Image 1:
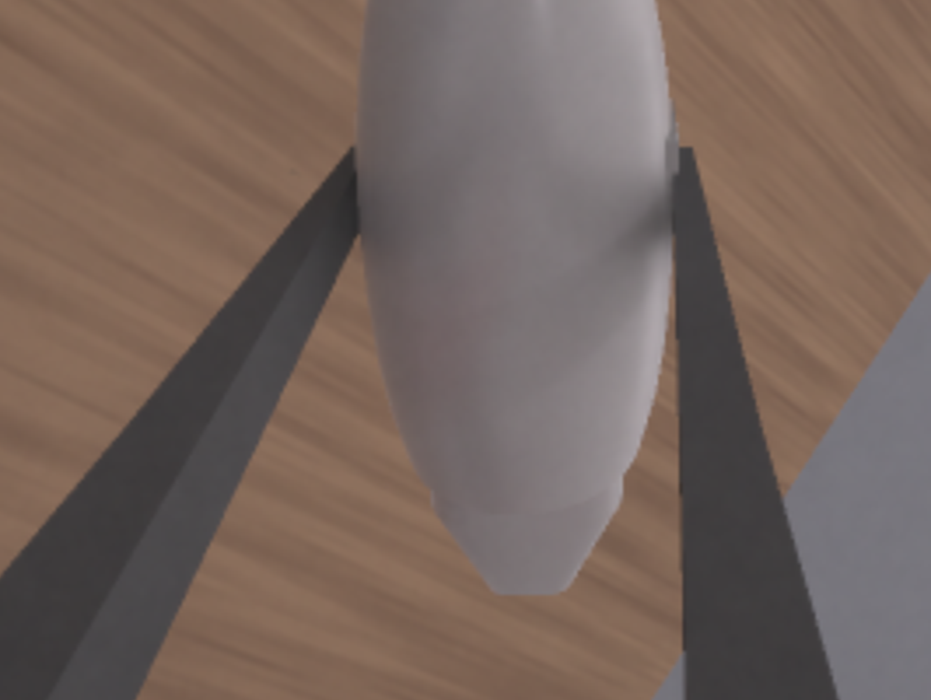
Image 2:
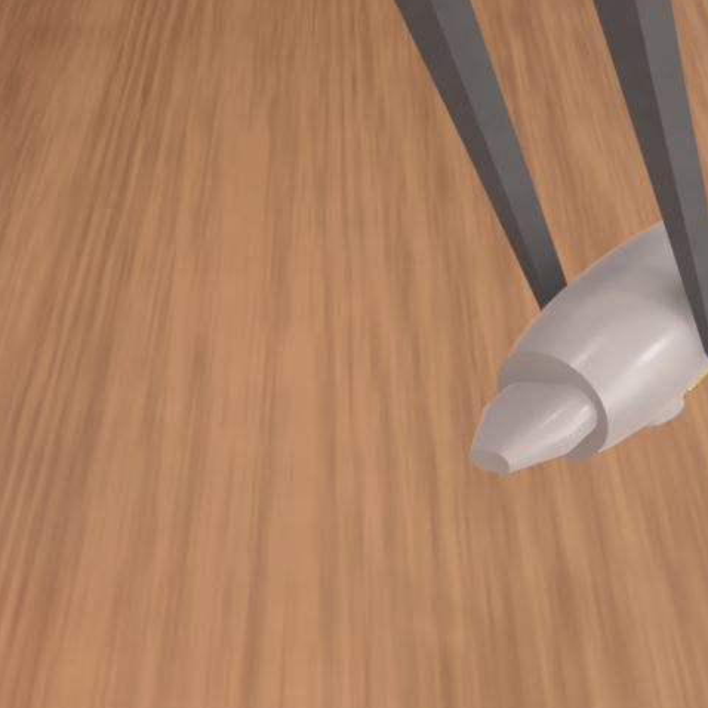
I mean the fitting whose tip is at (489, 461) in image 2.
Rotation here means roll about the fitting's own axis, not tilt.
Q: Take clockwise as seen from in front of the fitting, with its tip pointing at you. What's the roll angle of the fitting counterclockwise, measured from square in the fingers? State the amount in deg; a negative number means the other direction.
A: -3
